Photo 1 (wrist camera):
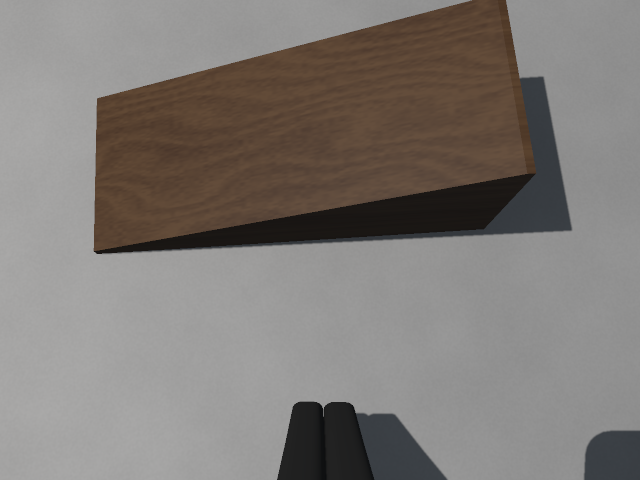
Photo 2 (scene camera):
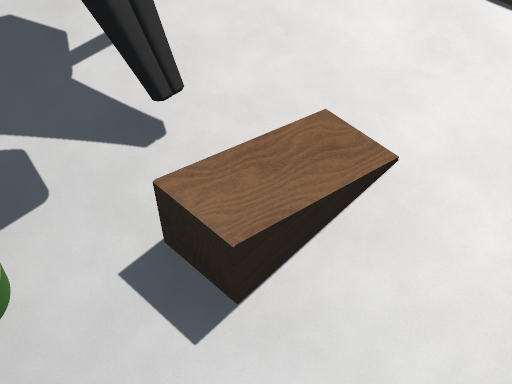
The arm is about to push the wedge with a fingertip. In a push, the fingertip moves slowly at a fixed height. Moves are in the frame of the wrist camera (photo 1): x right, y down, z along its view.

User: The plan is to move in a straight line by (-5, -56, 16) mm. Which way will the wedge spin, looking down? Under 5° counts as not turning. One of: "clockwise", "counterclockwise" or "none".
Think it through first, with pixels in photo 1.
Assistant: The push goes from (322, 421) to (303, 181).
In photo 1, it goes mostly up.
The center of mass is at (345, 140). Projected to the push's height, it's at (346, 130).
The push's line passes left of the center of mass.
Pushing up, left of the center of mass, turns it clockwise.
Answer: clockwise
